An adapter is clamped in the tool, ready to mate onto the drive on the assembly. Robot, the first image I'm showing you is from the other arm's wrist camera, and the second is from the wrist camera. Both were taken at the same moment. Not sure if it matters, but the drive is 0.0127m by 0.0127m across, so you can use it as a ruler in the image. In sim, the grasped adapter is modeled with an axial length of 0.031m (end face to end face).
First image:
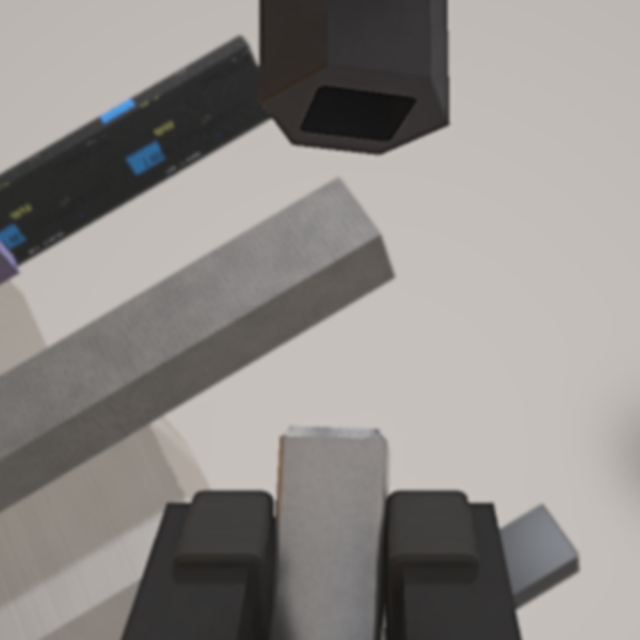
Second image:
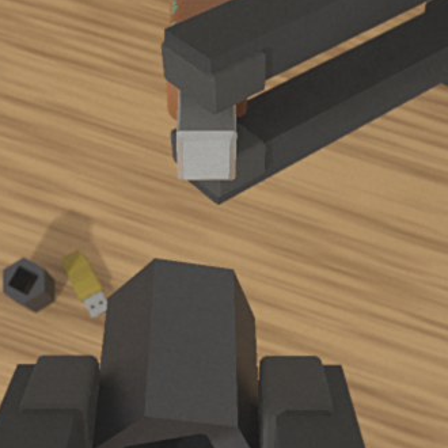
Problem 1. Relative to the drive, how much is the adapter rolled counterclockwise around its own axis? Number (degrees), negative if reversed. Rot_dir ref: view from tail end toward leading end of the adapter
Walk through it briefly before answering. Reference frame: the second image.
Across its leading end, its midline runs from (122, 319) to (244, 292)
Matched to the drive, that would run from (117, 306) to (247, 306)
So it's rolled about 18° counterclockwise
Answer: 18
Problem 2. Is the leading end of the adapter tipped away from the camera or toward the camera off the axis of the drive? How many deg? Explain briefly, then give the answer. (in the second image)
Leading end at (182, 306)
20 mm back along its center line: (179, 401)
If it were straight, that would be at (179, 398)
The difference has a component of 3.5 px away from the camera
At about 3.79 px/mm, that's 3.5 / 3.79 = 0.9 mm
Its tail end leans asin(0.9 / 20) = 3° that way, so its leading end points toward the camera
Answer: toward, 3°
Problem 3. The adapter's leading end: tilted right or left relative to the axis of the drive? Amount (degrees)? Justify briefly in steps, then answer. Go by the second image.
Leading end at (182, 306)
20 mm back along its center line: (179, 401)
If it were straight, that would be at (179, 398)
The difference has a component of 0.2 px right
At about 6.32 px/mm, that's 0.2 / 6.32 = 0.0 mm
Its tail end leans asin(0.0 / 20) = 0° that way
Answer: 0°
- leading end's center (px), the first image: (356, 115)
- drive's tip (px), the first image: (337, 434)
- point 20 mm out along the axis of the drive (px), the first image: (344, 276)
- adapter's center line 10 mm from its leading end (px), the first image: (356, 44)
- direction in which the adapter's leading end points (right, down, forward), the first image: [0.01, 0.99, -0.15]
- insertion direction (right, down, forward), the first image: [-0.04, 0.99, -0.15]
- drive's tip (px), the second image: (206, 160)
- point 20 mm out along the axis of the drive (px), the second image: (206, 220)
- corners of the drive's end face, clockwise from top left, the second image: (181, 139), (231, 139), (230, 180), (182, 180)
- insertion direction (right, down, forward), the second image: [0.02, -0.73, 0.68]
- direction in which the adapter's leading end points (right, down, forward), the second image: [0.02, -0.76, 0.65]
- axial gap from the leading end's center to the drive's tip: 43.5 mm
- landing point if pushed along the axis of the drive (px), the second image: (187, 159)
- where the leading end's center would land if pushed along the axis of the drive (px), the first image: (342, 439)
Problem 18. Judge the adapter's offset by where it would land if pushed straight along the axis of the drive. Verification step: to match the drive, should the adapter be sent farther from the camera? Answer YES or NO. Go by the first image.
NO
